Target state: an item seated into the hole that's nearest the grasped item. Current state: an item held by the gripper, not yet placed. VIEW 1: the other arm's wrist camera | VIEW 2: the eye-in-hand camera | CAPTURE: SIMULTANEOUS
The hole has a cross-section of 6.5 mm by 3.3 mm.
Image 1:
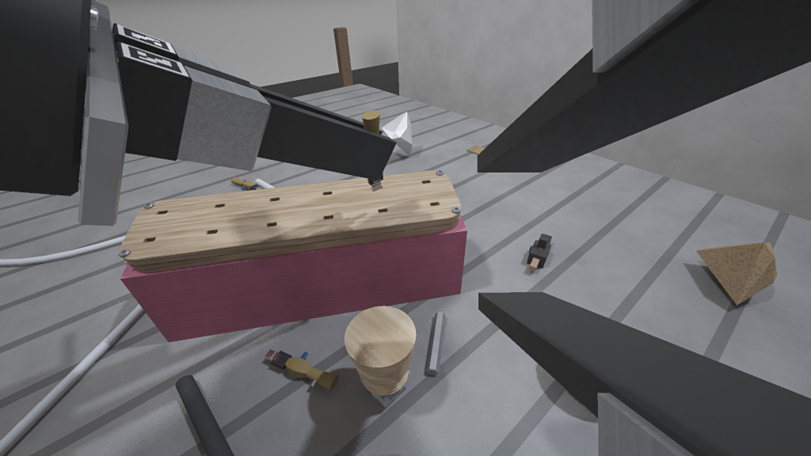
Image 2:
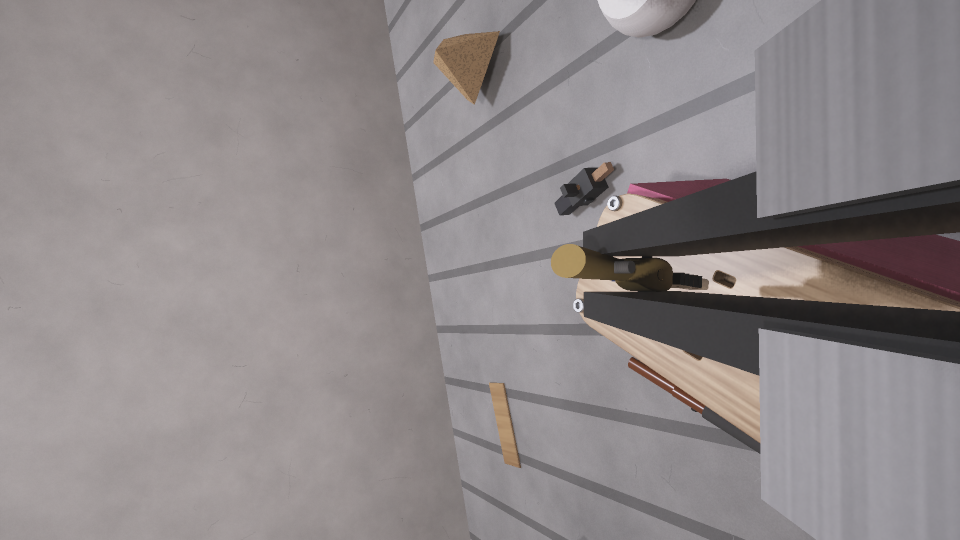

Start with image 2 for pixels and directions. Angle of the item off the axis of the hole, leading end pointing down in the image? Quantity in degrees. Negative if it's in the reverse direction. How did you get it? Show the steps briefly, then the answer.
Leading end at [698, 284]
50 mm back along its center line: [573, 261]
If it were straight, that would be at [565, 280]
The difference has a component of 18.9 px up in the image
At about 4.73 px/mm, that's 18.9 / 4.73 = 4.0 mm
Its rear end leans asin(4.0 / 50) = 5° that way, so its leading end points down in the image
Answer: +5

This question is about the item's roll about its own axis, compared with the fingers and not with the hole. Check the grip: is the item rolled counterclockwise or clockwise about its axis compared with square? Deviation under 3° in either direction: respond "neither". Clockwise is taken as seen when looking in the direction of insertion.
neither

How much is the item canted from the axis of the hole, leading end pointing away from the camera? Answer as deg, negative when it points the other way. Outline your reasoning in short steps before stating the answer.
Leading end at [698, 284]
50 mm back along its center line: [573, 261]
If it were straight, that would be at [565, 280]
The difference has a component of 6.5 px toward the camera
At about 3.44 px/mm, that's 6.5 / 3.44 = 1.9 mm
Its rear end leans asin(1.9 / 50) = 2° that way, so its leading end points away from the camera
Answer: +2

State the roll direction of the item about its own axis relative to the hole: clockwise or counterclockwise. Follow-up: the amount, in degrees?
counterclockwise, 23°

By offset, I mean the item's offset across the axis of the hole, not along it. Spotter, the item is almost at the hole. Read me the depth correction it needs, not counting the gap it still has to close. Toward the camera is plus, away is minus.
-2.8 mm

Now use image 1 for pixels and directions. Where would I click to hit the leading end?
[376, 188]

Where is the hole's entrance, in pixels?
[382, 210]

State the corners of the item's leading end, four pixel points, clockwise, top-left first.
[370, 189], [379, 185], [381, 188], [373, 192]

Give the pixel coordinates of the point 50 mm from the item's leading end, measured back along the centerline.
[371, 118]

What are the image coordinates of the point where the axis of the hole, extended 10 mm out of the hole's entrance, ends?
[382, 198]

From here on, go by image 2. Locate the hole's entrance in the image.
[724, 279]

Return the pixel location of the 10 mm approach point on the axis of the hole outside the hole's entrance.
[705, 278]

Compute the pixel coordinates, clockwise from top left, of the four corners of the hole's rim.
[716, 270], [736, 278], [731, 288], [712, 280]

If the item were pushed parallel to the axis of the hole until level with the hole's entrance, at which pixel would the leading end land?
[733, 285]

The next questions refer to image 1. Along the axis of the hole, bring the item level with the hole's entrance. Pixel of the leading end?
[377, 210]
